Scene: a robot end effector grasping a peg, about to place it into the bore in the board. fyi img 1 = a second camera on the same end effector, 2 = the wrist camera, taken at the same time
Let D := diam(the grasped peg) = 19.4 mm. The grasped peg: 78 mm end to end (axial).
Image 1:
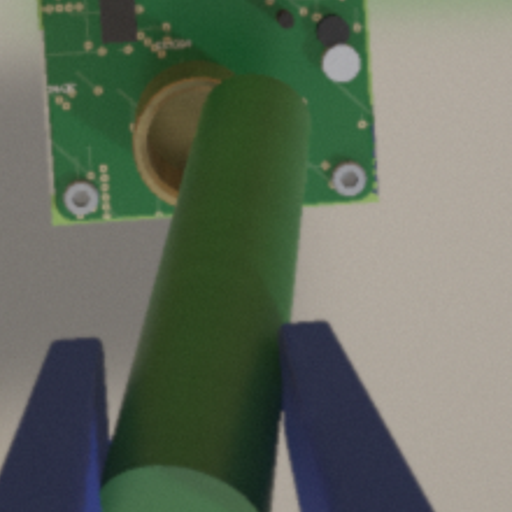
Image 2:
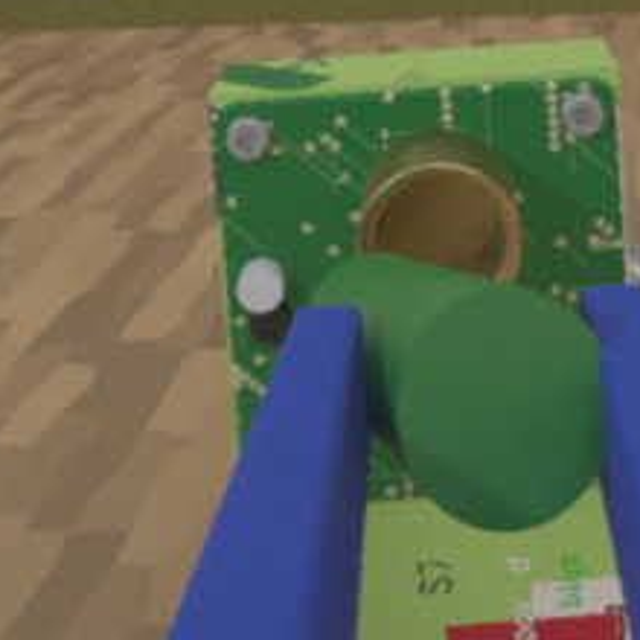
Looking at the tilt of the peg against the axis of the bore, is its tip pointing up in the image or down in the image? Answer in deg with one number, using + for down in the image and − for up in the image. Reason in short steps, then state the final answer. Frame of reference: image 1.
Tip at [255, 121]
50 mm back along its center line: [215, 334]
If it were straight, that would be at [290, 217]
The difference has a component of 129.2 px down in the image
At about 7.52 px/mm, that's 129.2 / 7.52 = 17.2 mm
Its back end leans asin(17.2 / 50) = 20° that way, so its tip points up in the image
=> -20
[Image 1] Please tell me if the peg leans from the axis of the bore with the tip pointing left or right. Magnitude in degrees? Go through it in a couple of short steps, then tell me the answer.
Tip at [255, 121]
50 mm back along its center line: [215, 334]
If it were straight, that would be at [290, 217]
The difference has a component of 72.1 px left
At about 7.65 px/mm, that's 72.1 / 7.65 = 9.4 mm
Its back end leans asin(9.4 / 50) = 11° that way, so its tip points right
=> Right, 11°
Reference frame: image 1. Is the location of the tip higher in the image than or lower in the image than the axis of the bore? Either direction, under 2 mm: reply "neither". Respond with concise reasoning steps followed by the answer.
Tip at [255, 121], bore at [199, 144]
Gap along the axis ≈ 10.6 mm
Pushed straight in, it lands at [250, 107]
Its miss has a component of 37.2 px up in the image
Scale that way ≈ 5.33 px/mm
Offset = 37.2 / 5.33 = 7.0 mm
=> Higher
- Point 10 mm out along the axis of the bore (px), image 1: [202, 159]
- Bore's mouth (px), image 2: [439, 246]
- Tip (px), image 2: [374, 325]
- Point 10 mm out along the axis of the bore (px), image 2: [440, 274]
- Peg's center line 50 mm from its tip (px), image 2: [443, 367]
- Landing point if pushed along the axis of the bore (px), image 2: [377, 292]
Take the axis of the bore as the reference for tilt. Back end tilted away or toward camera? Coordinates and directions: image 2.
toward
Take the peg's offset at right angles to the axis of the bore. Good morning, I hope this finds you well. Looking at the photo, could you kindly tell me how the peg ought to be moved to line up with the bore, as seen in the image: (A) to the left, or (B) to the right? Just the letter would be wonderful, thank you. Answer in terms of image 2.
B
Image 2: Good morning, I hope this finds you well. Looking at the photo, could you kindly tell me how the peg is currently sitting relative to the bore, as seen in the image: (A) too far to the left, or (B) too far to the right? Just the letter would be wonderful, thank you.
A
